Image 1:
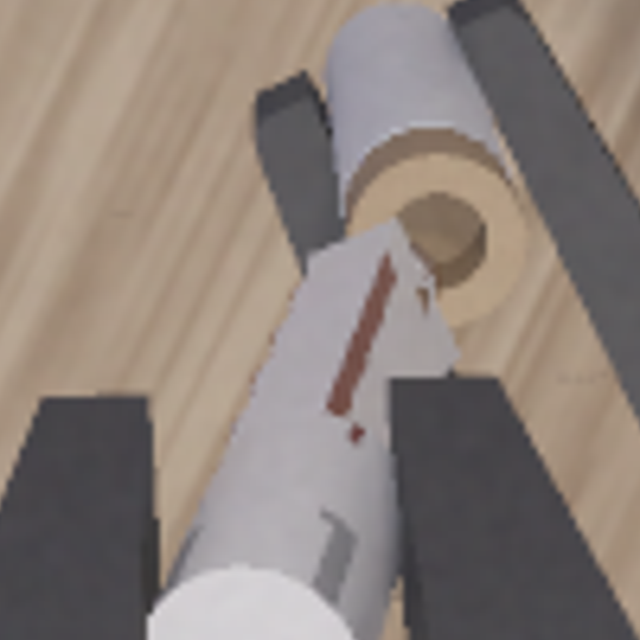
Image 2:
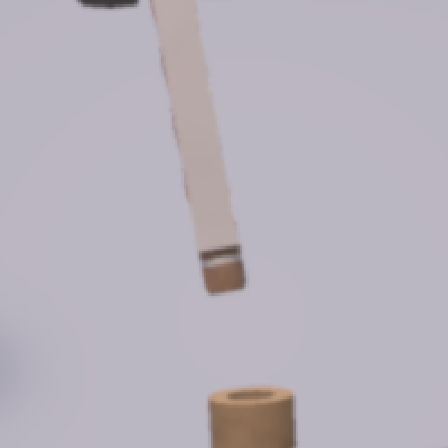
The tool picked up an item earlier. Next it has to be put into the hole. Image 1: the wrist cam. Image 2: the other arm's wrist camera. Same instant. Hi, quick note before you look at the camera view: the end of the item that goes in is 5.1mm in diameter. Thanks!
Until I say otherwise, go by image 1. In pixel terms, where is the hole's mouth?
(437, 241)
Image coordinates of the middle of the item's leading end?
(394, 277)
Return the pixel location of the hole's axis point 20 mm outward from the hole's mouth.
(462, 350)
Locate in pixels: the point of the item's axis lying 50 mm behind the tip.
(274, 607)
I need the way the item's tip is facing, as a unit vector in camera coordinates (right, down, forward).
[0.16, -0.09, 0.98]
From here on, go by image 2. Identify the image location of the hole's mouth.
(250, 395)
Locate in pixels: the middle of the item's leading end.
(227, 292)
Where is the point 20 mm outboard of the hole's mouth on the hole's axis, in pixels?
(241, 229)
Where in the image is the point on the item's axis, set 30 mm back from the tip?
(181, 46)
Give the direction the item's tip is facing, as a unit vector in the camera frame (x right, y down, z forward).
[0.18, 0.98, 0.05]
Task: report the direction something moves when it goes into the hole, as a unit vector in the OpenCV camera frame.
[0.05, 0.99, 0.14]
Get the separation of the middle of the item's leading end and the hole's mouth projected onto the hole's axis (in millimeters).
12.3 mm
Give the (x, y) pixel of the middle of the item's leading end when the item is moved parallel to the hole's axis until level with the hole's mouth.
(232, 391)
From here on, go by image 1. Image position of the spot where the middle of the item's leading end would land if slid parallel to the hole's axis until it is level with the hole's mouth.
(383, 214)
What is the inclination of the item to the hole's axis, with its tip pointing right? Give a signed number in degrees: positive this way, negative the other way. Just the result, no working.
8
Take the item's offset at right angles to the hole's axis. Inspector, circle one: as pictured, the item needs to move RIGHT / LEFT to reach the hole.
Right
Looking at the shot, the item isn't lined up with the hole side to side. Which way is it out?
Left
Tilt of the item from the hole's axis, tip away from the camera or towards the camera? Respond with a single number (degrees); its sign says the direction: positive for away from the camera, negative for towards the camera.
3
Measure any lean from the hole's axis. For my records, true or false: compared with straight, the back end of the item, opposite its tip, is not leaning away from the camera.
True
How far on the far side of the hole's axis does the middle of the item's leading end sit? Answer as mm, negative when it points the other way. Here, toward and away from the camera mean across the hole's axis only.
-2.2
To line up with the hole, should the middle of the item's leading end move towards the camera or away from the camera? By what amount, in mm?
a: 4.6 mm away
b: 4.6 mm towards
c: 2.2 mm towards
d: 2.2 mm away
d
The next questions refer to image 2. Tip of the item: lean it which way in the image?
Left
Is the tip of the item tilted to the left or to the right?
The tip is tilted to the right.
